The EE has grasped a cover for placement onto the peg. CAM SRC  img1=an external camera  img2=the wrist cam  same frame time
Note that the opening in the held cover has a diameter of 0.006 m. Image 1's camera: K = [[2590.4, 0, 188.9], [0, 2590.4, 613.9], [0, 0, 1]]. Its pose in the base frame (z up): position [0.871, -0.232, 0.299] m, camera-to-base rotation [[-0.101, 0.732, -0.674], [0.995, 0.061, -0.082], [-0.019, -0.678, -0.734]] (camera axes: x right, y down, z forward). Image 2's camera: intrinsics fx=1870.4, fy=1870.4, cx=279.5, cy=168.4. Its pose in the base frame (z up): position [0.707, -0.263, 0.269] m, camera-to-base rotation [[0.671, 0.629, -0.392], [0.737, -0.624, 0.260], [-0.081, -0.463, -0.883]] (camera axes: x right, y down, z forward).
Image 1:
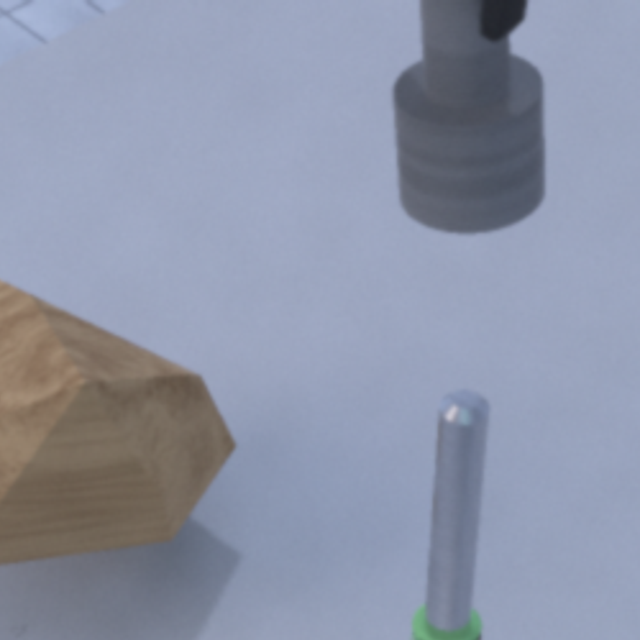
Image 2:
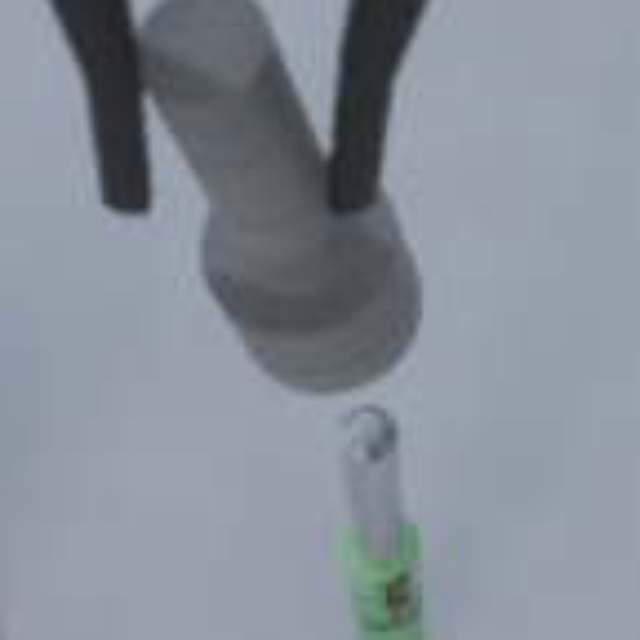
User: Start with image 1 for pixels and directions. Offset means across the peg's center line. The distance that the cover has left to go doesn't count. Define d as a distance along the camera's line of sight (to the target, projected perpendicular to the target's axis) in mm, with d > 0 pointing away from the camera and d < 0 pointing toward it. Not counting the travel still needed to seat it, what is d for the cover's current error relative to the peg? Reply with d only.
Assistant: 1.6
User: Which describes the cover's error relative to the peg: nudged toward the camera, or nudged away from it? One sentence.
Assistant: It's nudged away from the camera.
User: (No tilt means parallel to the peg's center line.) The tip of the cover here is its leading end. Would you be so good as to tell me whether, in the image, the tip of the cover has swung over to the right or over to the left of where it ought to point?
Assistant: It has swung 6° over to the right.
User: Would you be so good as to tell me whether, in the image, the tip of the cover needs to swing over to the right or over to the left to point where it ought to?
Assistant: It needs to swing 6° over to the left.
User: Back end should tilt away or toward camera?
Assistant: toward
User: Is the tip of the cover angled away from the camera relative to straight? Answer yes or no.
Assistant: no
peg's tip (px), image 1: (465,399)
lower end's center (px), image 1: (472,195)
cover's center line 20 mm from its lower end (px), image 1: (464,19)
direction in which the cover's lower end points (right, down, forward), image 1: [0.11, 0.75, 0.66]
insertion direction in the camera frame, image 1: [0.02, 0.68, 0.73]
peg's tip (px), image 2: (367,429)
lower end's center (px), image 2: (330,308)
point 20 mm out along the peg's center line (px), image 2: (357,346)
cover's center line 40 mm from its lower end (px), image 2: (204,51)
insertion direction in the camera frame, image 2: [0.08, 0.46, 0.88]
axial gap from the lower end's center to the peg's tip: 26.6 mm
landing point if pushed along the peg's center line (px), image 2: (347,423)
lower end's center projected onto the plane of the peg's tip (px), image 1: (457,388)
